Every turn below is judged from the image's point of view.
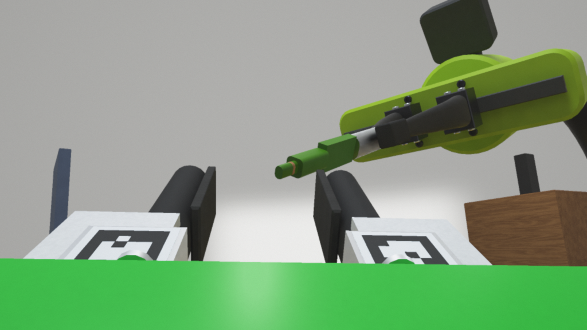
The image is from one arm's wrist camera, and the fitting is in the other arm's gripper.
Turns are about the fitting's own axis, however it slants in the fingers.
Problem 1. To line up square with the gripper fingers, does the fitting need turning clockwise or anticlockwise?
Anticlockwise
